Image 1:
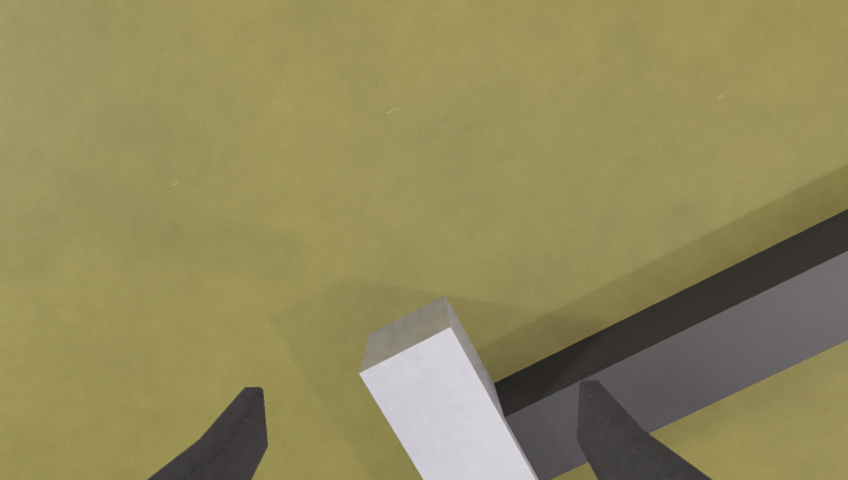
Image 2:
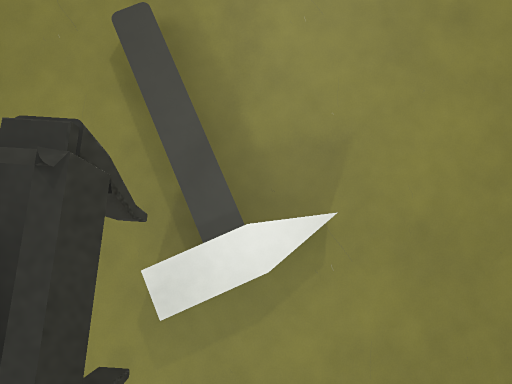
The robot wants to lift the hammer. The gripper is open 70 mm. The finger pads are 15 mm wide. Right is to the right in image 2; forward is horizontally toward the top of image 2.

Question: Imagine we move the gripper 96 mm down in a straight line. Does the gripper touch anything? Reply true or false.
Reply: true
